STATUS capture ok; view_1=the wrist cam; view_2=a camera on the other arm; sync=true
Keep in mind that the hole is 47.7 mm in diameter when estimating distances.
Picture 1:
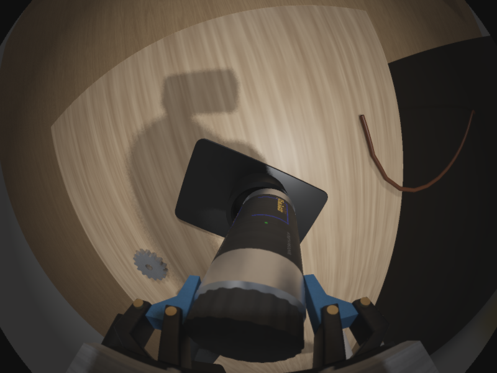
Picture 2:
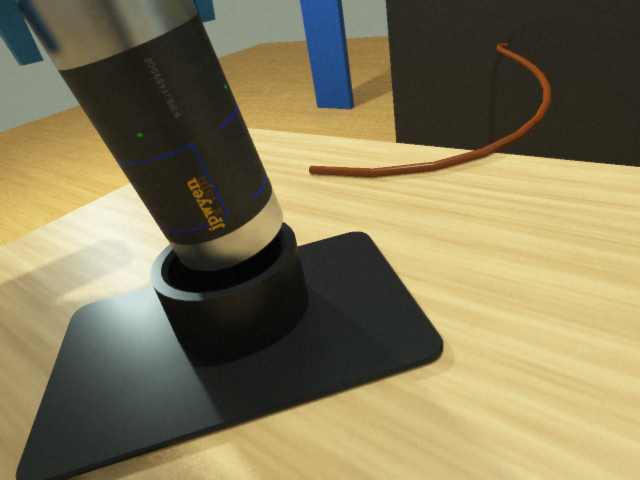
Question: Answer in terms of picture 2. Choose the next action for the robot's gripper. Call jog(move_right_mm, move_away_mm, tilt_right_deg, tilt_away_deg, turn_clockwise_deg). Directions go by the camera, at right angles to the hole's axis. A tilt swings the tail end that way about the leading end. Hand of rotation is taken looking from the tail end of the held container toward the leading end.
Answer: jog(-5.6, -5.0, 9, 3, 0)
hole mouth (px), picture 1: (259, 214)
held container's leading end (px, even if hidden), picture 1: (268, 213)
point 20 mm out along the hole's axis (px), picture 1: (261, 225)
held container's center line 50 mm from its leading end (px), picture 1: (262, 248)
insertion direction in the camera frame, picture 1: [0.01, -0.31, 0.95]
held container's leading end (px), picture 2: (232, 235)
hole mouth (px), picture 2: (223, 252)
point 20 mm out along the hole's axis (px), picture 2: (209, 209)
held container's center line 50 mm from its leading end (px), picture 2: (175, 127)
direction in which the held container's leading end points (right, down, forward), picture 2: [0.29, 0.76, 0.58]
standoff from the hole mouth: 4 mm
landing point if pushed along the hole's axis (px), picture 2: (235, 242)
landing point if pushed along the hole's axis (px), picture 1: (267, 211)
